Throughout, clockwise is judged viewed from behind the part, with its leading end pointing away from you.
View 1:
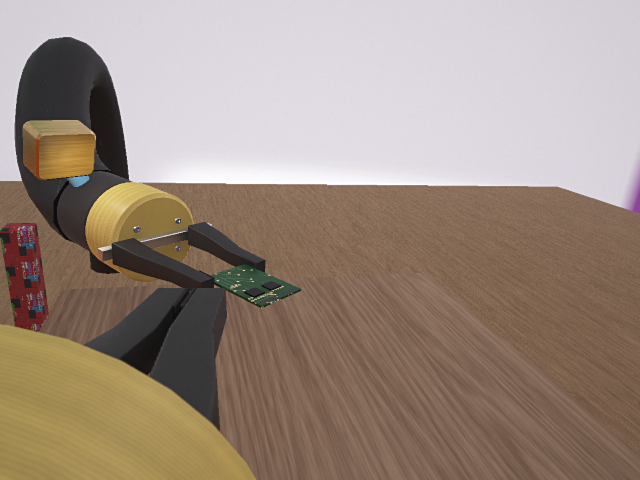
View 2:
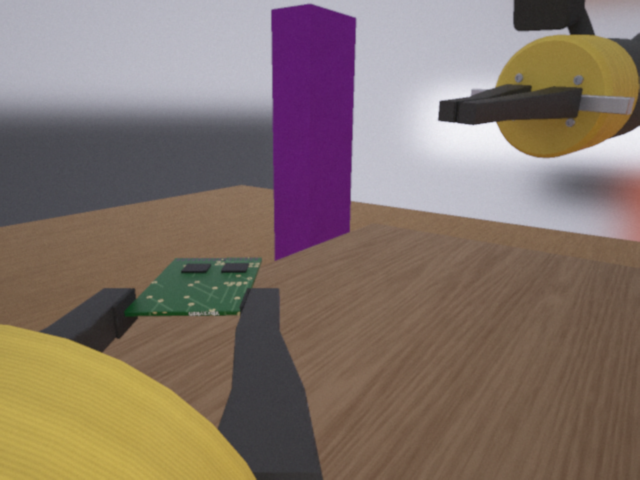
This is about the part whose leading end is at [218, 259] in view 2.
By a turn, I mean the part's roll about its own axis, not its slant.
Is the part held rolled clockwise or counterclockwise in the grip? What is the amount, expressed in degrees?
Counterclockwise, 1°
